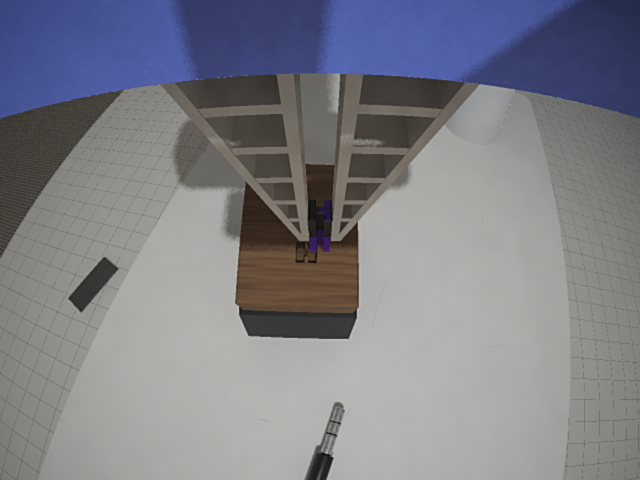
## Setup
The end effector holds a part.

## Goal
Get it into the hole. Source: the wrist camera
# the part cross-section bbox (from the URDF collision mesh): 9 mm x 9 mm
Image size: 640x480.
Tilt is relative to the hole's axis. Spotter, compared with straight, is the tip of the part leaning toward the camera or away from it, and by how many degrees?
Toward the camera, 2°

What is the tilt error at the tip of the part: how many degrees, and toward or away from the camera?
2° toward the camera

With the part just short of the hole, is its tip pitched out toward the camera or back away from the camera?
Out toward the camera

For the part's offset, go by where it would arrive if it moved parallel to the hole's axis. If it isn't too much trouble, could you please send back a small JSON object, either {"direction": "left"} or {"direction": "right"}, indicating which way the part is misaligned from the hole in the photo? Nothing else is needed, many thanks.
{"direction": "right"}

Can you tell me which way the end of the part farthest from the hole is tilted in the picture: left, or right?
Left

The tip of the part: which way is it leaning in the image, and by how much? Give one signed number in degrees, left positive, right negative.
-2°

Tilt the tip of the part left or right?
Left

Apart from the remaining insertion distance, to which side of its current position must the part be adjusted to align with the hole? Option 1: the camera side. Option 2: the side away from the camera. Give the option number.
1

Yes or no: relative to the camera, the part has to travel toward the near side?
Yes

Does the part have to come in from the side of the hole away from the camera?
Yes
